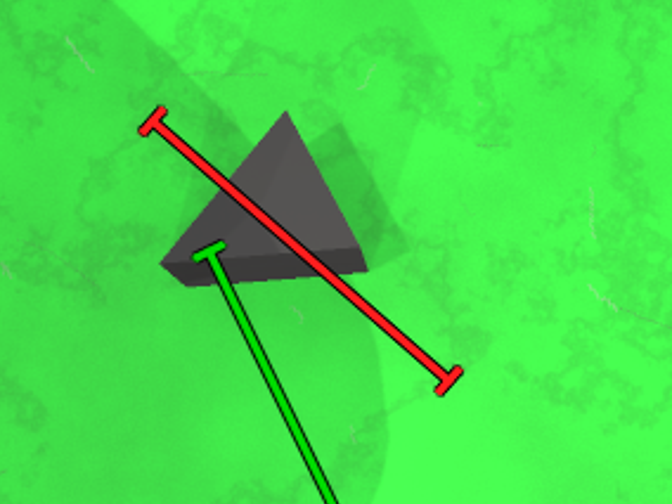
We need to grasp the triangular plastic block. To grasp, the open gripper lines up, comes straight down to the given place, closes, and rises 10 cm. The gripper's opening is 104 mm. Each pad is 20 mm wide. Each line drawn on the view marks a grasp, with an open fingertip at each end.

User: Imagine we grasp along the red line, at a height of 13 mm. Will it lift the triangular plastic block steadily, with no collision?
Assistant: Yes
